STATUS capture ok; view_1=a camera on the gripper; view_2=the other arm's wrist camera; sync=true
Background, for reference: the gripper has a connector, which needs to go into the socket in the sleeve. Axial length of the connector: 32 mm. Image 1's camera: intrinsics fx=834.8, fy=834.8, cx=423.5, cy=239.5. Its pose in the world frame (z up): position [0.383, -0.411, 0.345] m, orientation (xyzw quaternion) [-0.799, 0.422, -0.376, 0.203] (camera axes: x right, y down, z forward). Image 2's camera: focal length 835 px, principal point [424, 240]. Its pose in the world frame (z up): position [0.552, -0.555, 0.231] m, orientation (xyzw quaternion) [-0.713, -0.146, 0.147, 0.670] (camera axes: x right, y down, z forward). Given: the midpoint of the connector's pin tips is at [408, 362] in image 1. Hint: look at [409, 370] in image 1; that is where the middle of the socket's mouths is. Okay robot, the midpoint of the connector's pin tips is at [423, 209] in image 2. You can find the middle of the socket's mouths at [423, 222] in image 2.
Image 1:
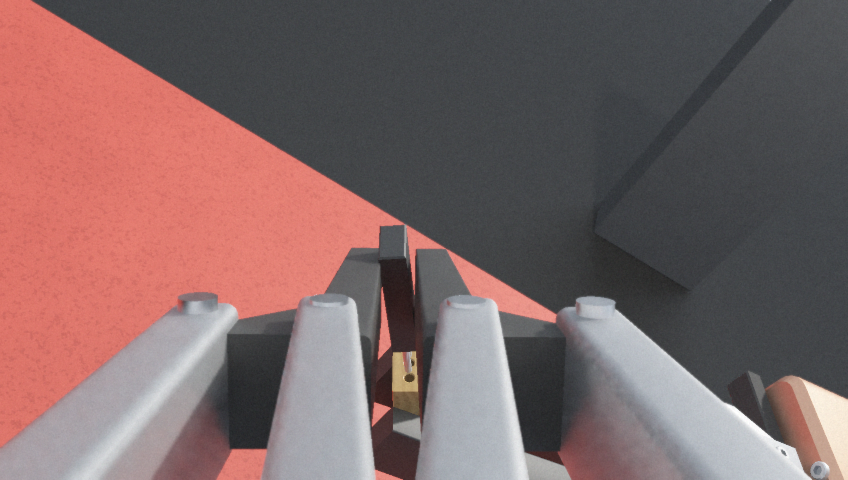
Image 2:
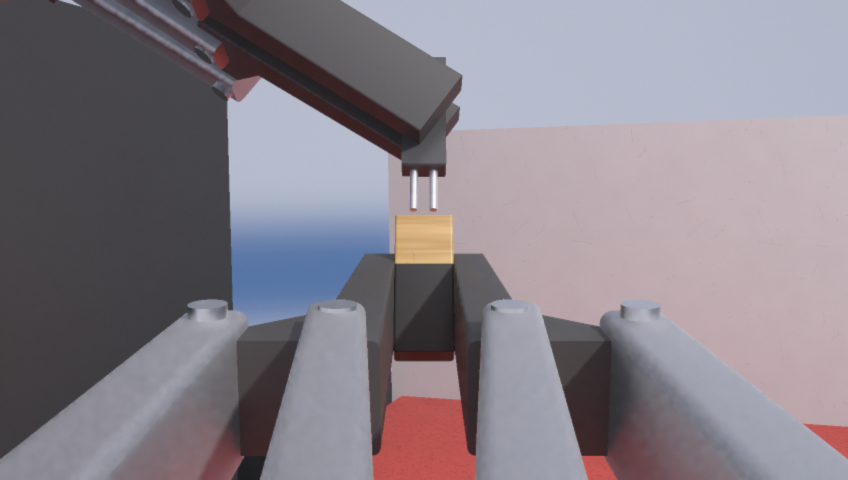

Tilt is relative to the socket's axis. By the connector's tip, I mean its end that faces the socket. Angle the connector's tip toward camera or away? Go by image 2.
away
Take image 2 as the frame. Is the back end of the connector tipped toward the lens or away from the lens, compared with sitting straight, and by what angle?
Away from the lens, 3.5°
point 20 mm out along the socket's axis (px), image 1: [406, 300]
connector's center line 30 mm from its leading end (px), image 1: [393, 249]
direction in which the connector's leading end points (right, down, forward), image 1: [0.07, 0.72, 0.69]
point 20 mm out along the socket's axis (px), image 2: [423, 123]
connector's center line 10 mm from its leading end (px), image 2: [423, 161]
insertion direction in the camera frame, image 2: [0.00, 0.92, -0.38]
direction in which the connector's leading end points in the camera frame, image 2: [-0.01, 0.90, -0.44]
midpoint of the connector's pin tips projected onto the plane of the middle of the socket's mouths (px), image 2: [423, 222]
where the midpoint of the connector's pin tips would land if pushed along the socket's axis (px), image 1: [408, 370]
